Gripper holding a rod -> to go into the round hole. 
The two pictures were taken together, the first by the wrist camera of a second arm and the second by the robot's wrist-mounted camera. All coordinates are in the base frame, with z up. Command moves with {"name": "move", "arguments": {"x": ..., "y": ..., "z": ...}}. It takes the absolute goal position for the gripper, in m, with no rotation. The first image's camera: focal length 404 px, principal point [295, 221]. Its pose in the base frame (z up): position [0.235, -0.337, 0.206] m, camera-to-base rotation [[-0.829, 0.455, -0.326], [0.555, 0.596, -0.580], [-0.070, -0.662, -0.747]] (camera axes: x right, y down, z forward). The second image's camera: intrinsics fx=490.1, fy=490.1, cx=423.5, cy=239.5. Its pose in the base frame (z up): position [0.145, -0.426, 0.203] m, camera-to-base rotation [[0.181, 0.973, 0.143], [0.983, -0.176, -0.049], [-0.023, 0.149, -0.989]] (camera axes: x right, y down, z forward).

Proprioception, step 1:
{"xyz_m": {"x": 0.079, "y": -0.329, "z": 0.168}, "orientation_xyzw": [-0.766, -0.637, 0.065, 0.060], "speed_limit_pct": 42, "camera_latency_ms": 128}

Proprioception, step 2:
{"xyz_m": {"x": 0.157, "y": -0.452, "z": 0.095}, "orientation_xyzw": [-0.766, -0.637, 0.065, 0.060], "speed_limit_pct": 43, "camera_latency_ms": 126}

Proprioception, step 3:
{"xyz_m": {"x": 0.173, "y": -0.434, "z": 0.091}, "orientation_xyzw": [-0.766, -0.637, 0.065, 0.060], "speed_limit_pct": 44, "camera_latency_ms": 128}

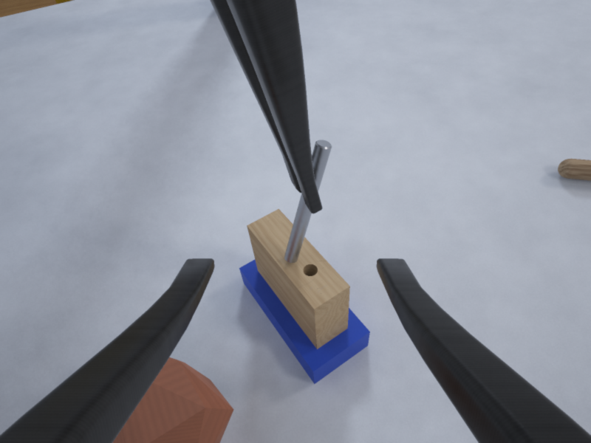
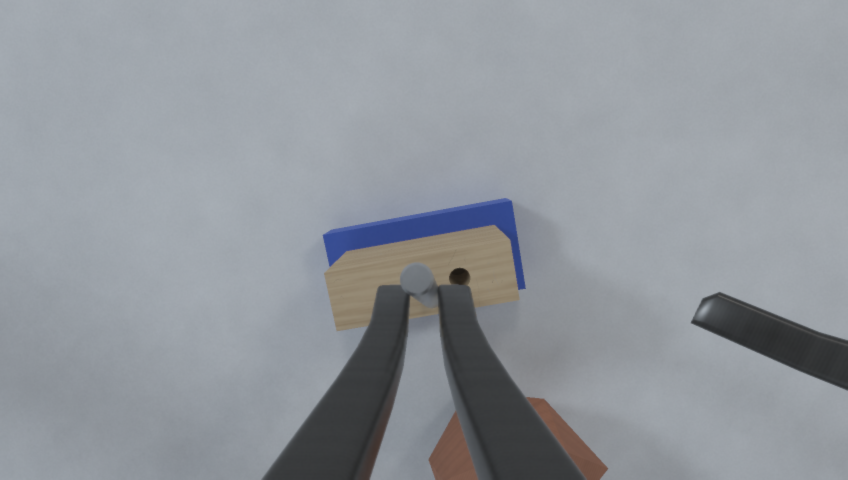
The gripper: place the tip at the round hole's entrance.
{"name": "move", "arguments": {"x": 0.169, "y": -0.425, "z": 0.089}}
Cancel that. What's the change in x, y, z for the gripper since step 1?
{"x": 0.094, "y": -0.105, "z": -0.077}
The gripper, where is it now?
{"x": 0.173, "y": -0.434, "z": 0.091}
